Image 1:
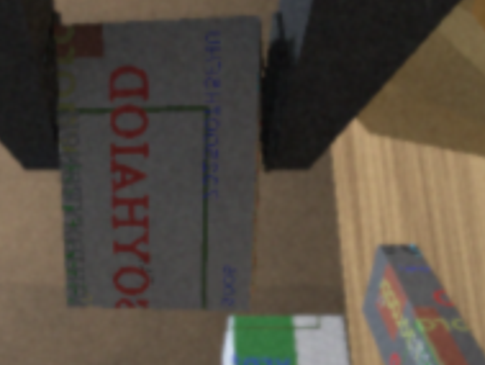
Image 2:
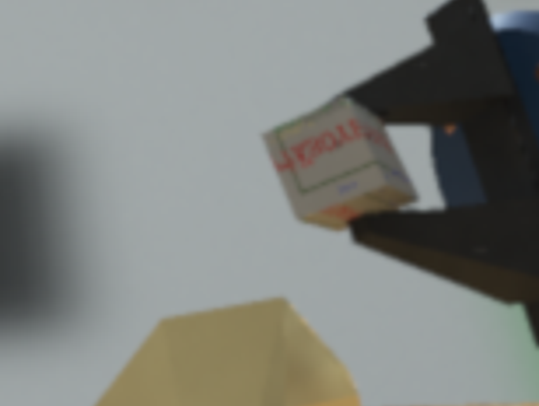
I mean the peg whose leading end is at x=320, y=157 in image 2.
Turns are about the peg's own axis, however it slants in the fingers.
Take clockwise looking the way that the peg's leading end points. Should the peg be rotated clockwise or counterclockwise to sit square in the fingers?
Counterclockwise
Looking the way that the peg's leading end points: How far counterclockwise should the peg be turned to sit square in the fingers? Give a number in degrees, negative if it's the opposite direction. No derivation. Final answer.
+9
